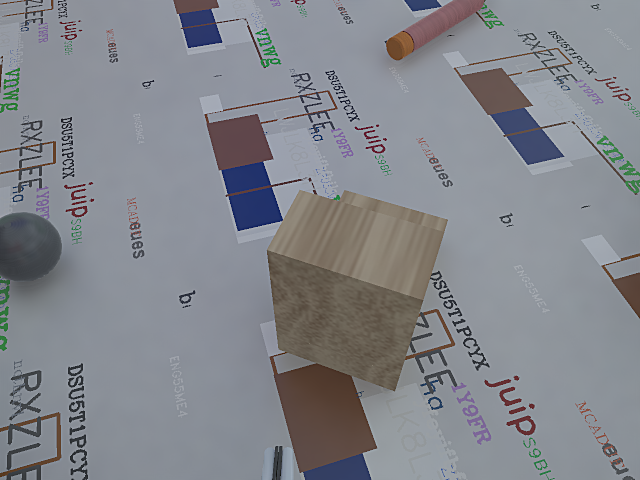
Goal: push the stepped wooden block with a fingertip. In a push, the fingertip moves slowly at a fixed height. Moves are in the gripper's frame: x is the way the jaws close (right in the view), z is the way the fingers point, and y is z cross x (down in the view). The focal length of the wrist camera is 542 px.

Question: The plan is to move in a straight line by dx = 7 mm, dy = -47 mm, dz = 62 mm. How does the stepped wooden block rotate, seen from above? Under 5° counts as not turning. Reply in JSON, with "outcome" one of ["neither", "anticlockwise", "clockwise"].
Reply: {"outcome": "clockwise"}

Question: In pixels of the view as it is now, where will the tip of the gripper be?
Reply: [303, 260]

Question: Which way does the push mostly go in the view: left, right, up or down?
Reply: up

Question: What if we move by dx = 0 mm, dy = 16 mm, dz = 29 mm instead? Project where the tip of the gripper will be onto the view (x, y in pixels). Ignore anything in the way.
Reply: [284, 449]

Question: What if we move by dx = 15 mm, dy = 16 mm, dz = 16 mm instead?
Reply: [327, 476]

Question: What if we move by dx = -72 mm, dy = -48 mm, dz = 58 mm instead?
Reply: [94, 260]

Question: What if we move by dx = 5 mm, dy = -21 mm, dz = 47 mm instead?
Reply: [298, 337]
